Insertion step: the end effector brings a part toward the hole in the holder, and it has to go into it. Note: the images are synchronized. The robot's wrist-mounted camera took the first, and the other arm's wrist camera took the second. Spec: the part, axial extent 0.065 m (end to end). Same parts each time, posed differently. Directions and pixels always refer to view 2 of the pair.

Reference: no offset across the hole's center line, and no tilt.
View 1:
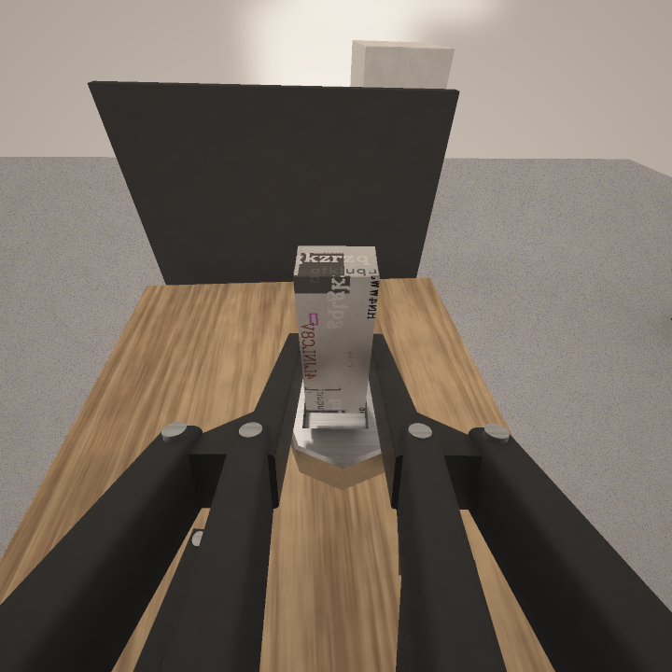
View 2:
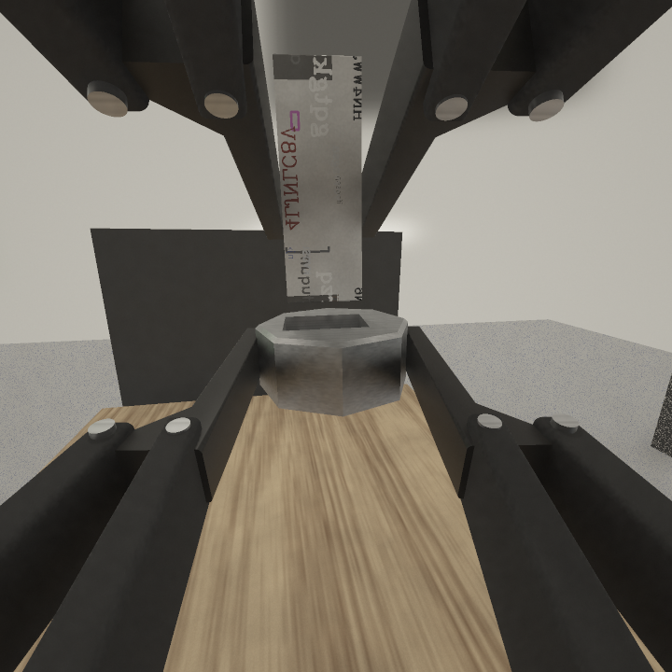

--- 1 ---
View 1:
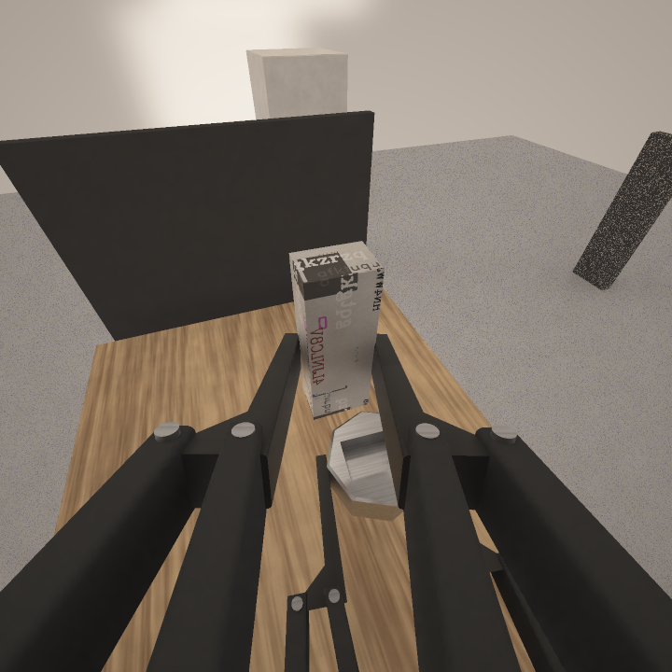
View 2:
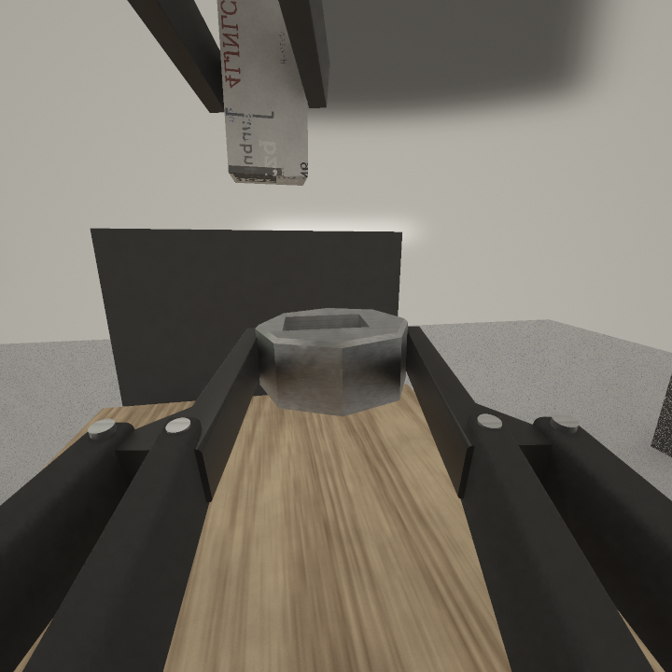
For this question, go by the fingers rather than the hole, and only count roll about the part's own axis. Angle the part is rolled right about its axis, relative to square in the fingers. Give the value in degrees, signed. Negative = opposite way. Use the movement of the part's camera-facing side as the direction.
19

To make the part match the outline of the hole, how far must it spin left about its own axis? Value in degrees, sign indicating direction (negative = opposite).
5

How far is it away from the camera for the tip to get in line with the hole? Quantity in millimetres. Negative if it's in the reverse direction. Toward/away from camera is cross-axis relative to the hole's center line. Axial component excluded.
-6.9
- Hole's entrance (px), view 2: [324, 321]
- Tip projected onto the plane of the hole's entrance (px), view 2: [279, 319]
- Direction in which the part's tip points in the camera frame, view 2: [-0.01, 0.96, 0.27]

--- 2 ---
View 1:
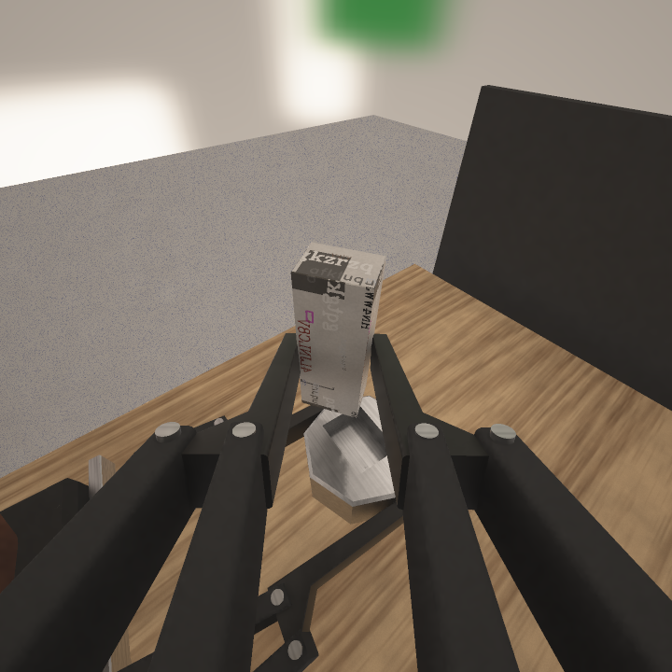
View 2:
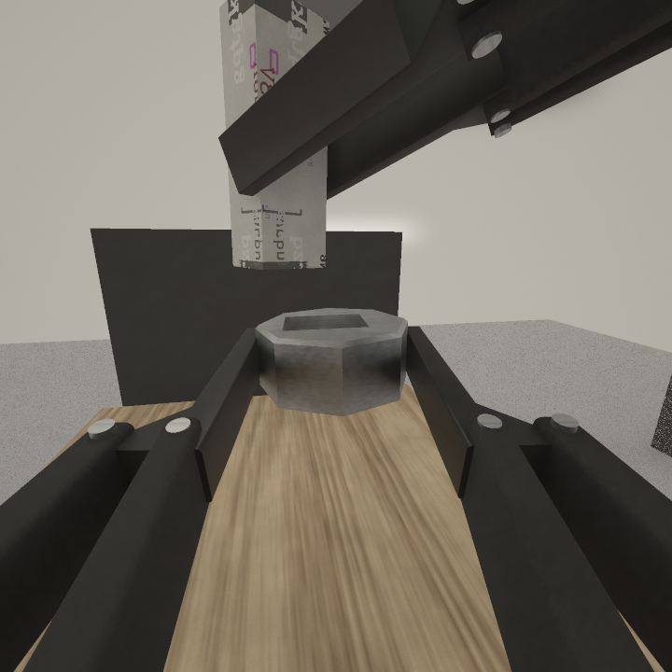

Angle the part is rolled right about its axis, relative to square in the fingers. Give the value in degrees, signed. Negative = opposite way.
-17

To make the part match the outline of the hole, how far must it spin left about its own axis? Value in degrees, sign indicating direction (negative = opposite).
39

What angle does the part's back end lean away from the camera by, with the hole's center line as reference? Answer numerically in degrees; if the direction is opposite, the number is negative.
0

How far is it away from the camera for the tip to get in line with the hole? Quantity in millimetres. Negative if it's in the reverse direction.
3.6
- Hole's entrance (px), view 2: [324, 321]
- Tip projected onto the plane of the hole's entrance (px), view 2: [284, 325]
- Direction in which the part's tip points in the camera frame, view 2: [-0.03, 0.96, 0.26]

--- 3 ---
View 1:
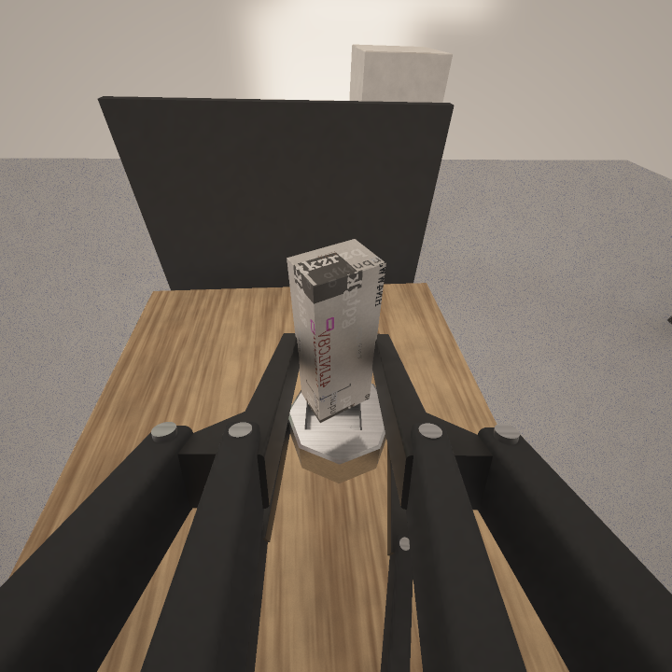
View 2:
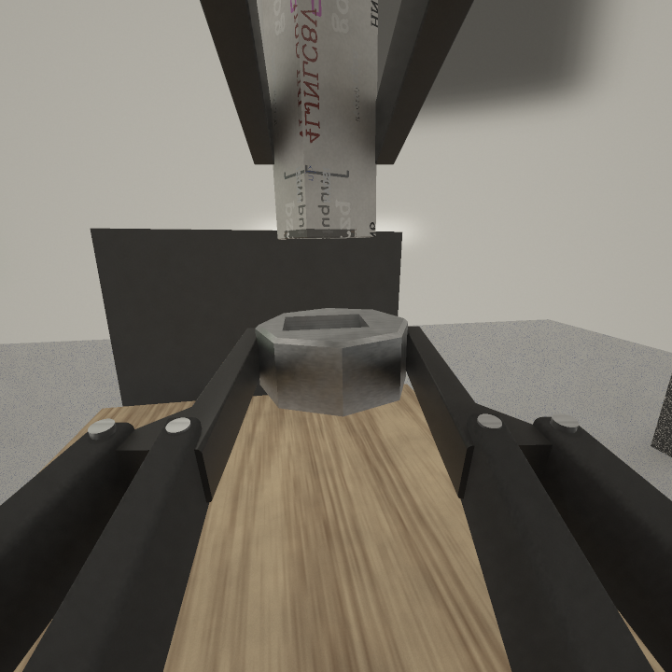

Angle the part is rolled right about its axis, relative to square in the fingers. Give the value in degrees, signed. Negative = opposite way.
30

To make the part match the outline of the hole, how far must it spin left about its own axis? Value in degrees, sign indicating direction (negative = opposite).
30

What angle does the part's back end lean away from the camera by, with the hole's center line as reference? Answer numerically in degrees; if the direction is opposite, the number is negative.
0

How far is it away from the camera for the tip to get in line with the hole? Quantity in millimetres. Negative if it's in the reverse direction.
10.6
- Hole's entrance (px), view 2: [324, 321]
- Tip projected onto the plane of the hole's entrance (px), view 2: [329, 329]
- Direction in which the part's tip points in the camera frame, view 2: [0.02, 0.96, 0.27]
